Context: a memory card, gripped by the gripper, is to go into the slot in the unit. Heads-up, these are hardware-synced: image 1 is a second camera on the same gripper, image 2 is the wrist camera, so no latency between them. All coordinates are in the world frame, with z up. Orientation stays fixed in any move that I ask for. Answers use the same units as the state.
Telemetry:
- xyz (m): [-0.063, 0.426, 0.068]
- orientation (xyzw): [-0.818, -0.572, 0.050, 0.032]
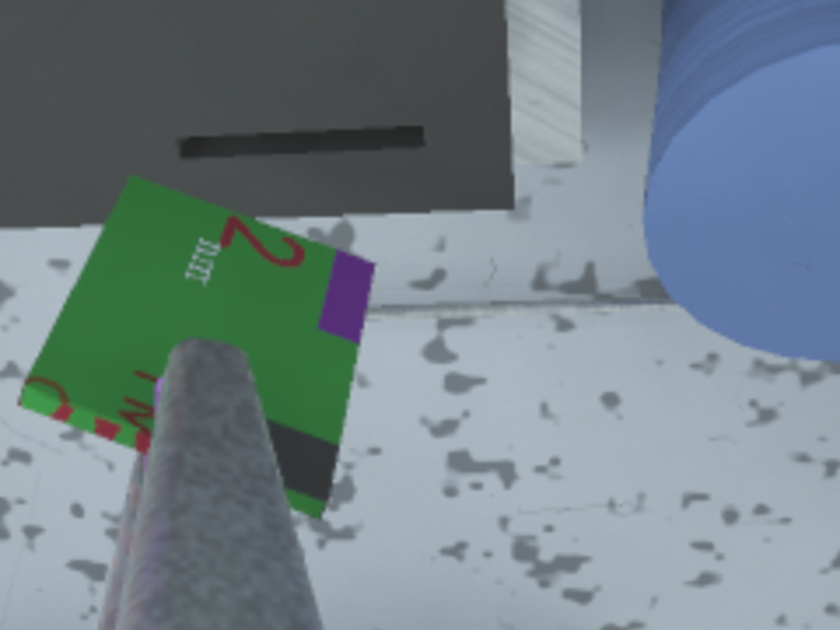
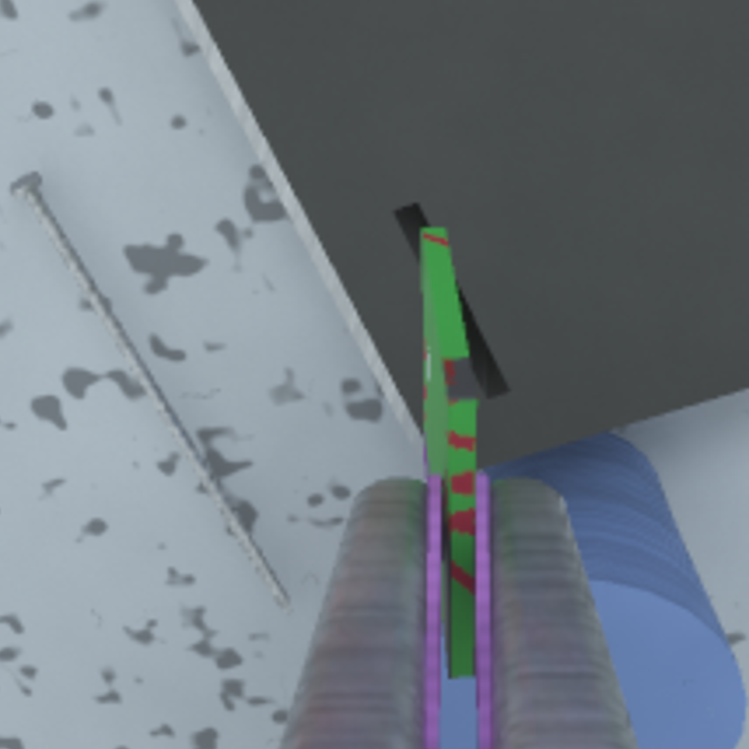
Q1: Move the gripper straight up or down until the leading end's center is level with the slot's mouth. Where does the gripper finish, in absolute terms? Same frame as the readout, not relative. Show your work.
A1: Now at [-0.063, 0.426, 0.068]
Move by [0.000, 0.000, -0.013]
x: -0.063 + 0.000 = -0.063
y: 0.426 + 0.000 = 0.426
z: 0.068 - 0.013 = 0.055
Answer: [-0.063, 0.426, 0.055]
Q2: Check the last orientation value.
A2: [-0.818, -0.572, 0.050, 0.032]
